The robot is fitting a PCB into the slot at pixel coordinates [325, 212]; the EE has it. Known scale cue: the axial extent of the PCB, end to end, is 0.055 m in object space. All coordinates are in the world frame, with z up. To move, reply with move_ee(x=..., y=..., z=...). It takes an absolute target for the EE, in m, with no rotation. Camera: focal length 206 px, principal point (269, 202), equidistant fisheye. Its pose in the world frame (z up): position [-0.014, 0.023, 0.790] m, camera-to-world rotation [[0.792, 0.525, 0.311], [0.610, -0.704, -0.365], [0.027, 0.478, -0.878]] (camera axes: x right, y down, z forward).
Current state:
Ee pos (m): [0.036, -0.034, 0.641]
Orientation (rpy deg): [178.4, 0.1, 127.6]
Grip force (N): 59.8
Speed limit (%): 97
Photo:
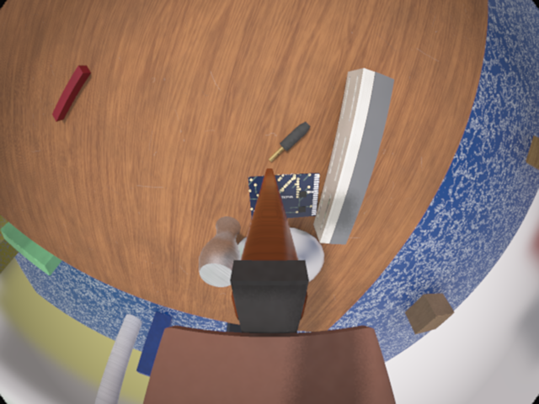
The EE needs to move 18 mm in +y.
move_ee(x=0.036, y=-0.016, z=0.641)
